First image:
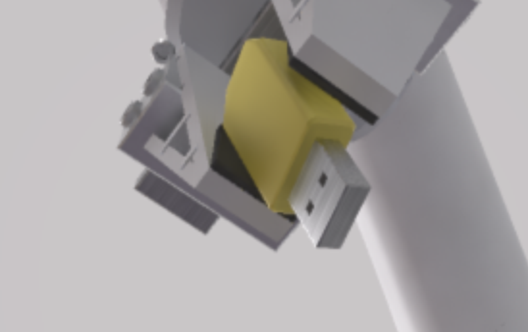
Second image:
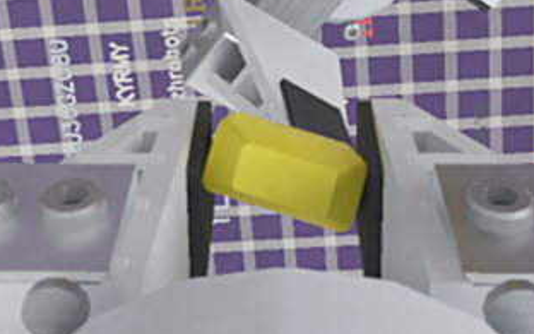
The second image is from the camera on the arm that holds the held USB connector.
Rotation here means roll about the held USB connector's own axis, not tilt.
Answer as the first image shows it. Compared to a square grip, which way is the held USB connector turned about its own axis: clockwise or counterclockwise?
counterclockwise
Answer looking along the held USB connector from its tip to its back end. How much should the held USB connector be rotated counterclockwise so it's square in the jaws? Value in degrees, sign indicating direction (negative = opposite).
-17
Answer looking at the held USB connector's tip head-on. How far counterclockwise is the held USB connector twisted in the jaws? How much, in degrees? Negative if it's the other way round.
17
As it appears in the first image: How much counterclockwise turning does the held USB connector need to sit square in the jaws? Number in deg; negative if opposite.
-17
